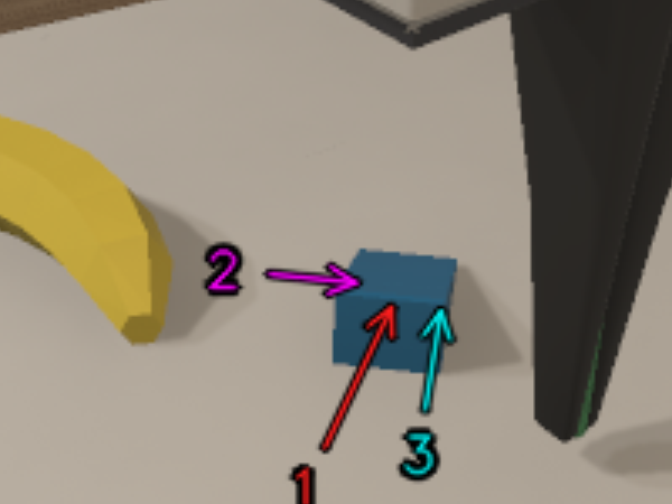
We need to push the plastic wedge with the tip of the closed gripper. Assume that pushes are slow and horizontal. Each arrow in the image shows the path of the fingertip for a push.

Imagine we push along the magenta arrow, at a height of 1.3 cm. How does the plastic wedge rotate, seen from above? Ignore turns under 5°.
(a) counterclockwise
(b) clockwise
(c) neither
c
